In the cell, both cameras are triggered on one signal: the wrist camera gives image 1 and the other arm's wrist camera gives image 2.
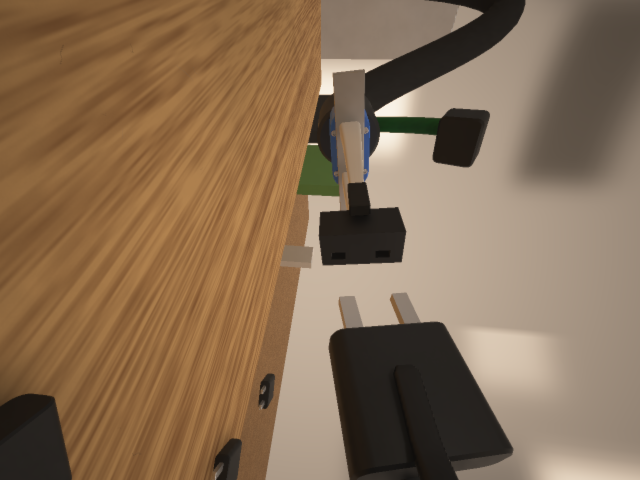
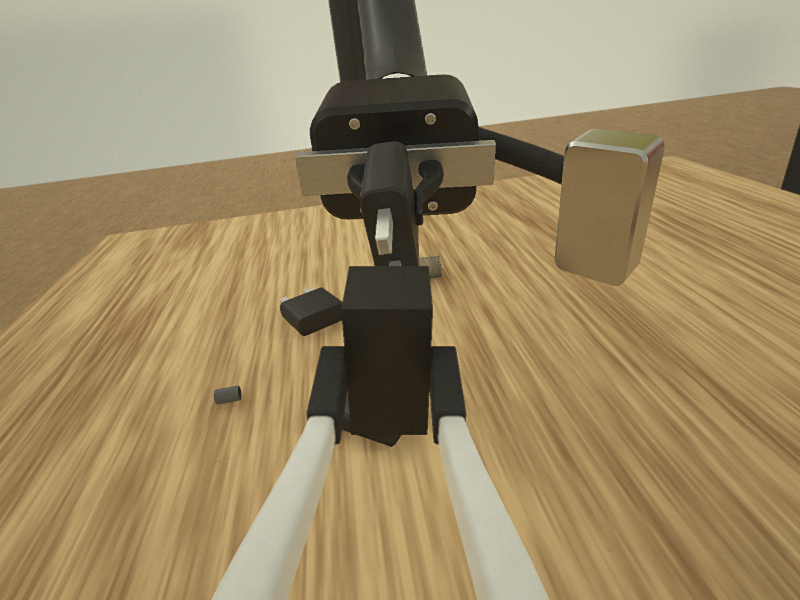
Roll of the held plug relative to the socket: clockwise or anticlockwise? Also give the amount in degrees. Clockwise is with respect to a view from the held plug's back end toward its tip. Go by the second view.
Clockwise, 9°
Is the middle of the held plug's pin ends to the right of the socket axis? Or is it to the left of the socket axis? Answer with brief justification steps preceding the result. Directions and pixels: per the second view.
Tip at (389, 274), socket at (376, 331)
Gap along the axis ≈ 28.0 mm
Pushed straight in, it lands at (387, 323)
Its miss has a component of 10.3 px to the right
Scale that way ≈ 3.59 px/mm
Offset = 10.3 / 3.59 = 2.9 mm
Final answer: Right
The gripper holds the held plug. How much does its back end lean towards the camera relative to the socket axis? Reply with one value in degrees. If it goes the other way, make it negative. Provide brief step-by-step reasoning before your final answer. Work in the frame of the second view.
Tip at (389, 274)
50 mm back along its center line: (393, 196)
If it were straight, that would be at (391, 214)
The difference has a component of 18.7 px nearer to the camera
At about 2.31 px/mm, that's 18.7 / 2.31 = 8.1 mm
Its back end leans asin(8.1 / 50) = 9° that way, so its tip points further from the camera
Final answer: 9
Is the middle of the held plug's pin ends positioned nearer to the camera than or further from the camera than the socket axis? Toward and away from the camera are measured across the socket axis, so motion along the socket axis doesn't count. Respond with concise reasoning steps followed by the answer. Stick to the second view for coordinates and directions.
The second view: tip at (389, 274), socket at (376, 331)
The first view: tip at (372, 296), socket at (360, 255)
Let g be the gap along the axis, d the offset away from the second view's camera, and s the offset to the right in the second view
s ≈ 2.9 mm
In the second view it looks 18.9 mm out along the axis: 0.59 g - 0.8 d + 0.01 s = 18.9
In the first view it looks 2.8 mm across the axis (right is positive): -1.0 d + 0.02 s = 2.8
Solving: g = 28.3 mm, d = -2.7 mm
Final answer: Nearer
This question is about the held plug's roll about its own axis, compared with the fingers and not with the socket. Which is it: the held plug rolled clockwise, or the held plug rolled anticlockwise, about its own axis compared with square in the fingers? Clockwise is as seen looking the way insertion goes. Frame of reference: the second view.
Clockwise
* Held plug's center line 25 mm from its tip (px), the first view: (392, 354)
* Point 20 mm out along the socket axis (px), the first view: (363, 286)
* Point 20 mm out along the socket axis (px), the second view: (379, 293)
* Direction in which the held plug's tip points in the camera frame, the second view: [-0.02, 0.67, -0.75]
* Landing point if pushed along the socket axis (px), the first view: (365, 250)
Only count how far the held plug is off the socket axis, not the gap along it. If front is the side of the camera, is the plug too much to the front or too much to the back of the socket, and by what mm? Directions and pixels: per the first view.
Too much to the front, 2.8 mm.
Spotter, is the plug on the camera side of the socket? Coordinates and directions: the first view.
Yes
